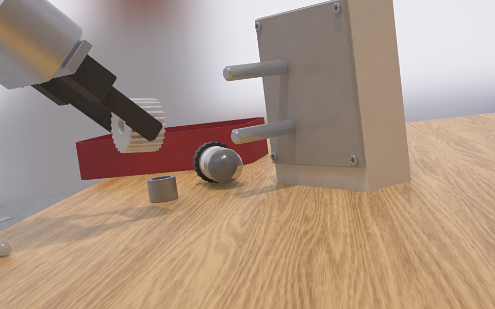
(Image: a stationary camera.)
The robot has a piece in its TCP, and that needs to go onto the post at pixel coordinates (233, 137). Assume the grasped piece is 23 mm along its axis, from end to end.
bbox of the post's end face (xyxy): [230, 131, 236, 142]
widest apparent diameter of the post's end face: 11 px
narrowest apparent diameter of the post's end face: 6 px
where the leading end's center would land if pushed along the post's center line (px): (213, 115)

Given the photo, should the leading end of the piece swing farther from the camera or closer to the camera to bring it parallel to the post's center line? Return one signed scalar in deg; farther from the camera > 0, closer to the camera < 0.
0

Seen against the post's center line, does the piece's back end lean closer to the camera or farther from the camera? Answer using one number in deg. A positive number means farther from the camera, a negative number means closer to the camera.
0
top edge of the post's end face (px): (232, 131)
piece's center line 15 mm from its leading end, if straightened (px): (133, 127)

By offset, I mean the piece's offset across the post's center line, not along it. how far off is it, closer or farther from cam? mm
farther, 22.0 mm

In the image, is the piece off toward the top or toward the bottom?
Top

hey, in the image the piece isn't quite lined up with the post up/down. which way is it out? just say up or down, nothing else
up

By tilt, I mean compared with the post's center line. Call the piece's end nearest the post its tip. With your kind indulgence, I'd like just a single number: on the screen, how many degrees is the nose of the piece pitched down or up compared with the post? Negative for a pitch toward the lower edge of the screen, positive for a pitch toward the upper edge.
-6°

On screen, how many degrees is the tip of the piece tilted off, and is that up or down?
6°, down
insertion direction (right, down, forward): [0.82, -0.16, 0.54]
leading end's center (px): (153, 124)
